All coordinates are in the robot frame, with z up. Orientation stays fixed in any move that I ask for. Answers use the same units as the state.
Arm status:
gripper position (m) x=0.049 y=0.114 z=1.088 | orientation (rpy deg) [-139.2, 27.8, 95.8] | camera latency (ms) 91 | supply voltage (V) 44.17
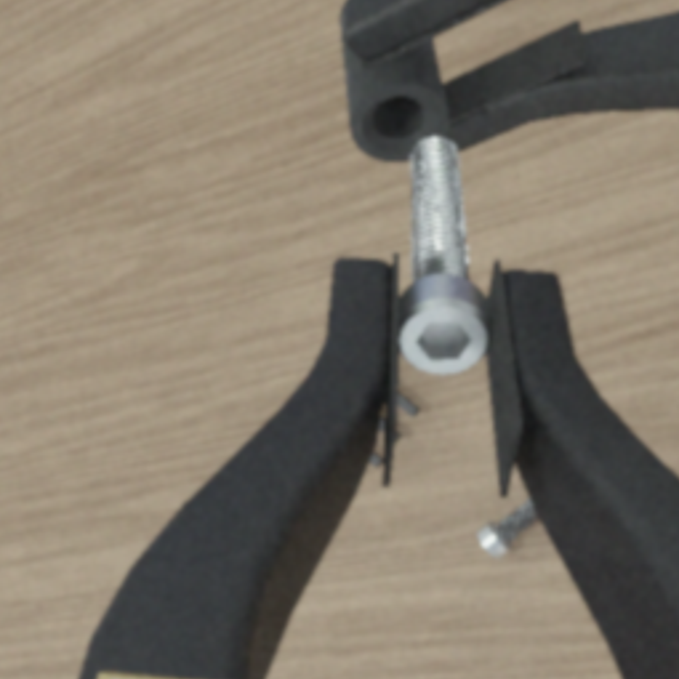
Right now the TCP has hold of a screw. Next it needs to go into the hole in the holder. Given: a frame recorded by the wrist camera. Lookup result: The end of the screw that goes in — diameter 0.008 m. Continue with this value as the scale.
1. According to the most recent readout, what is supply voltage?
44.17 V

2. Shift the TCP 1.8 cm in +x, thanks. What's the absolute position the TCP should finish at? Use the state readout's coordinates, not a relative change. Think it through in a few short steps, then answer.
Now at x=0.049 y=0.114 z=1.088
Move by x=0.018 y=0.000 z=0.000
x: 0.049 + 0.018 = 0.067
y: 0.114 + 0.000 = 0.114
z: 1.088 + 0.000 = 1.088
=> x=0.067 y=0.114 z=1.088
